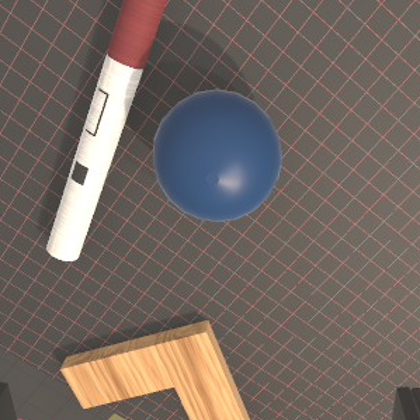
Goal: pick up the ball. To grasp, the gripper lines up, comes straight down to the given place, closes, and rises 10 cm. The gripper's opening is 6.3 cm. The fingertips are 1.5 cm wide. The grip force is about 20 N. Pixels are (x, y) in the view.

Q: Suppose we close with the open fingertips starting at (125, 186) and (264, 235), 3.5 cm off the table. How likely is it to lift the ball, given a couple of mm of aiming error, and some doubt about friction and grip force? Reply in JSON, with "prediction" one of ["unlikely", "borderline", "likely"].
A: {"prediction": "unlikely"}
